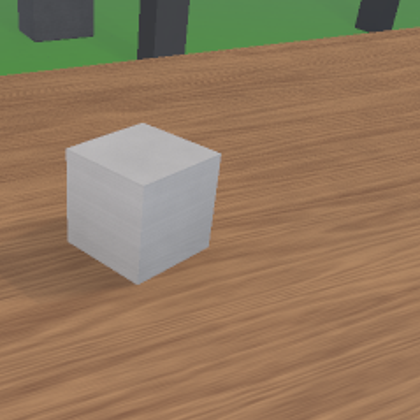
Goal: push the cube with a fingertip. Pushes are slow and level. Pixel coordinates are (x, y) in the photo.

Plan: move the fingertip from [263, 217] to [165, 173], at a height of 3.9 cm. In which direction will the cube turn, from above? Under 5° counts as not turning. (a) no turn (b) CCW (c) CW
a
